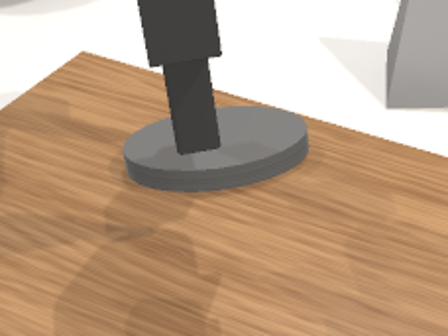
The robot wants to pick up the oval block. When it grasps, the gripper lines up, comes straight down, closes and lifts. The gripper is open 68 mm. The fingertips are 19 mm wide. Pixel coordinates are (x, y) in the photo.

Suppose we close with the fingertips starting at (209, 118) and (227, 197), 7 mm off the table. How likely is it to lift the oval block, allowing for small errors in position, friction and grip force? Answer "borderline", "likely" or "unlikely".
borderline
